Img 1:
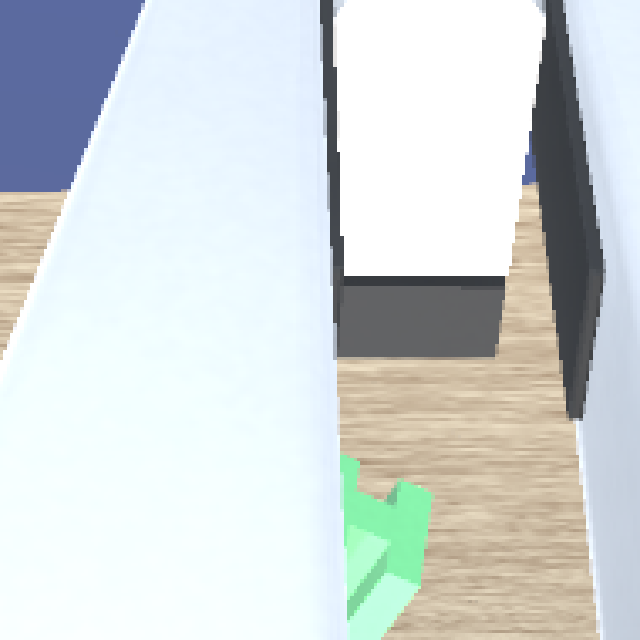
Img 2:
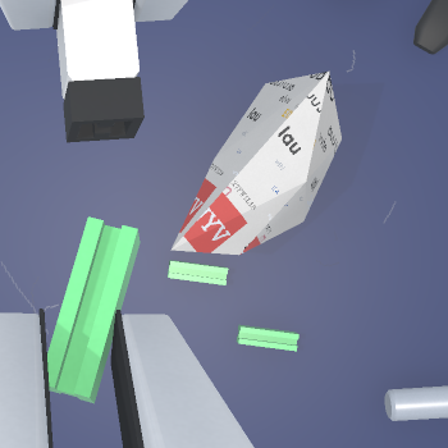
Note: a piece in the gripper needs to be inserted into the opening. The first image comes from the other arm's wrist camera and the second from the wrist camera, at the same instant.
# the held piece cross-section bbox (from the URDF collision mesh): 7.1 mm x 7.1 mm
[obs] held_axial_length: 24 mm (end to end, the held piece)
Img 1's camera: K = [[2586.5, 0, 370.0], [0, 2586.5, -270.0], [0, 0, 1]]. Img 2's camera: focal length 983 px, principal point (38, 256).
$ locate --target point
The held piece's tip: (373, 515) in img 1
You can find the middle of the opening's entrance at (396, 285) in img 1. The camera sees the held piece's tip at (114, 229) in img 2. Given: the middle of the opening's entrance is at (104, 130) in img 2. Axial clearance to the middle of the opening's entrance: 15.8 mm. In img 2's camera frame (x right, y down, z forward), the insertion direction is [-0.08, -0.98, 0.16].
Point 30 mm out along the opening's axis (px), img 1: (362, 593)
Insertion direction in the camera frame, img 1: [0.07, -0.79, -0.61]
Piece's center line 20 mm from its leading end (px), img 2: (75, 365)
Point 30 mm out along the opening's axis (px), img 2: (123, 332)
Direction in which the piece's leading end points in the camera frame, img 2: [0.29, -0.94, 0.20]
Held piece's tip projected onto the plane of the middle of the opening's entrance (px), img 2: (104, 122)
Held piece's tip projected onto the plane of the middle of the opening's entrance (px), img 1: (392, 344)
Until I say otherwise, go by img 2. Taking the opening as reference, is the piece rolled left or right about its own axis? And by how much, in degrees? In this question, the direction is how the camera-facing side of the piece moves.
Left, 12 degrees
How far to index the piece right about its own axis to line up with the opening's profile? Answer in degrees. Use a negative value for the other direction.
+12
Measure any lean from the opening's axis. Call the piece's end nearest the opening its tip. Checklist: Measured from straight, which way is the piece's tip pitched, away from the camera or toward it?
The tip is pitched 5° away from the camera.
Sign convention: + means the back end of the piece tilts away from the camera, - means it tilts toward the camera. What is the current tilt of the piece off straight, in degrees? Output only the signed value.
-5
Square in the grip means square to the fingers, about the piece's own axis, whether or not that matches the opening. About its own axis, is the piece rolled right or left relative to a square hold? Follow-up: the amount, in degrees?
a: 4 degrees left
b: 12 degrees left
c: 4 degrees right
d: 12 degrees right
b
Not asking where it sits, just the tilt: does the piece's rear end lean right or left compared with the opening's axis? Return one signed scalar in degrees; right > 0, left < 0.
-21
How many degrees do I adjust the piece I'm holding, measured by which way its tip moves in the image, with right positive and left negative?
-21°
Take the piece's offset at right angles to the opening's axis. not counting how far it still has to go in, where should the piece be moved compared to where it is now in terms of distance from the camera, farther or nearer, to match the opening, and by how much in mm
farther, 4.2 mm
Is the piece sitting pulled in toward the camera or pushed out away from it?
Pulled in toward the camera, 4.2 mm.
